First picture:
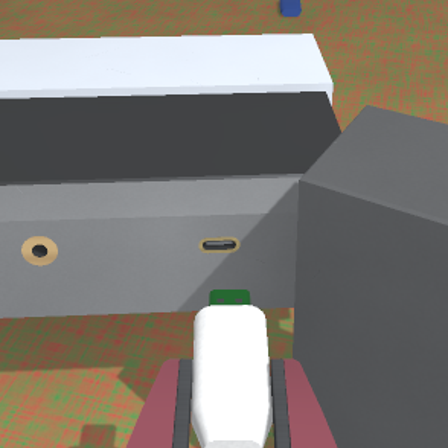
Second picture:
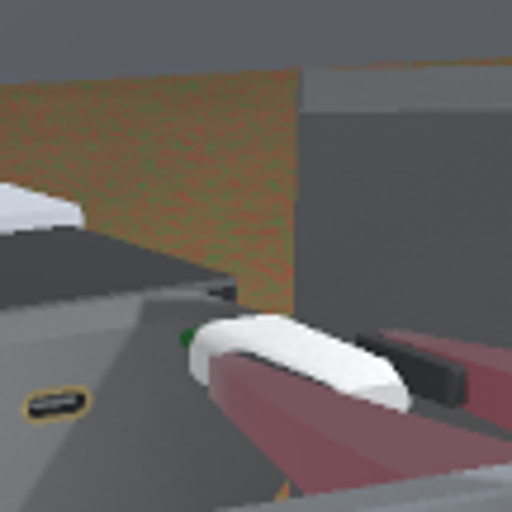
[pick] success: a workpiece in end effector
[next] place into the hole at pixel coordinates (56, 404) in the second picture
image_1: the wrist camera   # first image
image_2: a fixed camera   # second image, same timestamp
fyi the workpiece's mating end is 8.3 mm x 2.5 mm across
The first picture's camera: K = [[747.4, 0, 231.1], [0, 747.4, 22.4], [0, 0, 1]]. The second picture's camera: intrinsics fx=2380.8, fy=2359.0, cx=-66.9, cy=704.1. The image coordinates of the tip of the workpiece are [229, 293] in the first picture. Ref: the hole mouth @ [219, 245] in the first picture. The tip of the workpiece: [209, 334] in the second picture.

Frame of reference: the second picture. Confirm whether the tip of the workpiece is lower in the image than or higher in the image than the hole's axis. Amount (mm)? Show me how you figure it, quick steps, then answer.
Tip at [209, 334], hole at [56, 404]
Gap along the axis ≈ 37.3 mm
Pushed straight in, it lands at [60, 280]
Its miss has a component of 115.7 px toward the top of the picture
Scale that way ≈ 7.61 px/mm
Offset = 115.7 / 7.61 = 15.2 mm
So: Higher, 15.2 mm
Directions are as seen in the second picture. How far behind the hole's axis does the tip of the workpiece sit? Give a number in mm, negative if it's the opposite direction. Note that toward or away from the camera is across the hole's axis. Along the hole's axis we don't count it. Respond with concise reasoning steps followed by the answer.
The second picture: tip at [209, 334], hole at [56, 404]
The first picture: tip at [229, 293], hole at [219, 245]
Let g be the gap along the axis, d the offset away from the second picture's camera, and s the offset downward in the second picture
s ≈ -15.2 mm
In the second picture it looks 12.8 mm out along the axis: 0.51 g + 0.86 d + 0.04 s = 12.8
In the first picture it looks 1.5 mm across the axis (right is positive): 0.87 d - 0.49 s = 1.5
Solving: g = 37.8 mm, d = -6.8 mm
So: -6.8
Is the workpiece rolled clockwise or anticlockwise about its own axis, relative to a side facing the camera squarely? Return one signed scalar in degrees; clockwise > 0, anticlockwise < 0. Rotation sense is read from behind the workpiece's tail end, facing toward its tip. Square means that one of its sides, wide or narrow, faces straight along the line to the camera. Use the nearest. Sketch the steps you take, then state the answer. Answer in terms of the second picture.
Across its tip, its midline runs from [209, 345] to [209, 324]
Square to the camera, that would run from [204, 344] to [213, 325]
So it's rolled about 28° anticlockwise
So: -28
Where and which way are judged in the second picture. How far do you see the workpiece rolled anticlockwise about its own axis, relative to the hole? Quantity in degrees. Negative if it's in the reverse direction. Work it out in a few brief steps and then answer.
Across its tip, its midline runs from [209, 345] to [209, 324]
Matched to the hole, that would run from [209, 345] to [209, 324]
So it's rolled about 0°
So: 0
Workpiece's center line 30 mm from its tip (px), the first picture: [232, 423]
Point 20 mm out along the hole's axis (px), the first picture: [222, 299]
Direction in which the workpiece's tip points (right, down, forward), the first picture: [-0.02, -0.38, 0.92]
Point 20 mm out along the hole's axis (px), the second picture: [130, 438]
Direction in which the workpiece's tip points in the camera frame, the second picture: [-0.39, -0.36, 0.85]
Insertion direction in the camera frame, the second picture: [-0.42, -0.32, 0.85]
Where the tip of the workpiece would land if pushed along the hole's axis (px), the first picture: [222, 189]
